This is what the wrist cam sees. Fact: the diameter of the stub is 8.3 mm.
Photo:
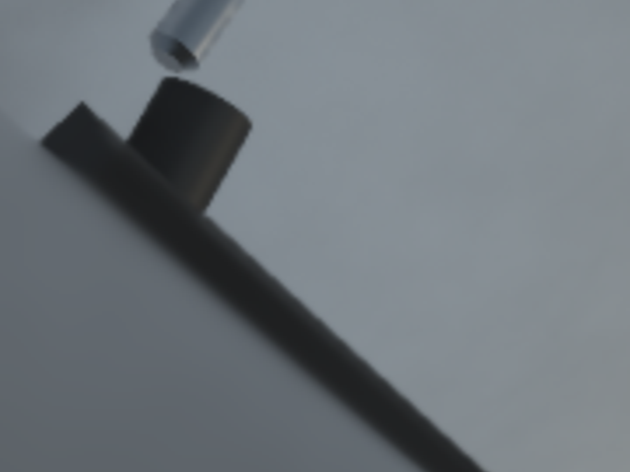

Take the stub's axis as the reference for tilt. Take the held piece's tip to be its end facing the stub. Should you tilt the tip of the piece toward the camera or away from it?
away
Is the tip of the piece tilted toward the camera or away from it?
toward
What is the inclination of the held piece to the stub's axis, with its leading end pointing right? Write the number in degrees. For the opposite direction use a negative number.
-6
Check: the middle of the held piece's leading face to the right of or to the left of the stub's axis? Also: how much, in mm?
7.6 mm right
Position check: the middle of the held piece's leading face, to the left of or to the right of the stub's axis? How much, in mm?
7.6 mm right
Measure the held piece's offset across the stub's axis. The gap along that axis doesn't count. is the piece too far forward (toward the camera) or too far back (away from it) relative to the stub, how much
too far forward, 5.7 mm
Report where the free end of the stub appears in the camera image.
(167, 61)
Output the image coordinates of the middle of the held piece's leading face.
(208, 101)
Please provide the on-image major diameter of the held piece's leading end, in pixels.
102
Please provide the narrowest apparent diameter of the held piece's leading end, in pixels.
20
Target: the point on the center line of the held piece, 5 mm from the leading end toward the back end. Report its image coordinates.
(189, 135)
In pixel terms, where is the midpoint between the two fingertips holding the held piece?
(141, 190)
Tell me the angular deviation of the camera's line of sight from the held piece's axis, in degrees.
79
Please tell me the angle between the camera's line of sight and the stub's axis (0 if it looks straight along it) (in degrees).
68
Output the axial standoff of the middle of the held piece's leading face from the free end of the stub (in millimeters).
3.6
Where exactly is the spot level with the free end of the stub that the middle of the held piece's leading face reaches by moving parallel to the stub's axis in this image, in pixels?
(222, 80)
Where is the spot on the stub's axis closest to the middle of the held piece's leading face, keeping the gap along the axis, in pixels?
(152, 81)
